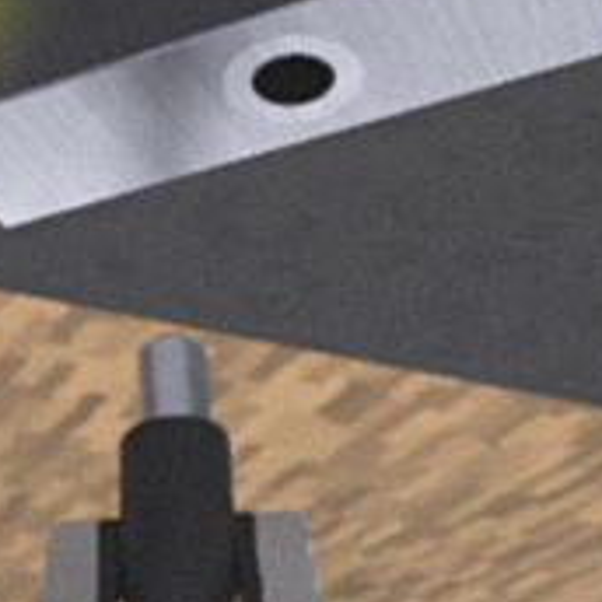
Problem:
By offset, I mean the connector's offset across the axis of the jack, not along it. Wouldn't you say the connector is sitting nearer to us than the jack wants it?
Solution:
No

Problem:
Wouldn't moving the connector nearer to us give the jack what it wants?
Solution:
Yes

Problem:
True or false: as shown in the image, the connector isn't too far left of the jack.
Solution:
False

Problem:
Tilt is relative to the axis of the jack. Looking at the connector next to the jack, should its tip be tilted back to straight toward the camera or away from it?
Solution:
Its tip should be tilted back toward the camera.

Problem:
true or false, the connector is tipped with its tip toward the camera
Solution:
false

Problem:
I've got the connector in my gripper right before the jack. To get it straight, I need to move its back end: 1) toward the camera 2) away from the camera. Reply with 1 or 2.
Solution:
2
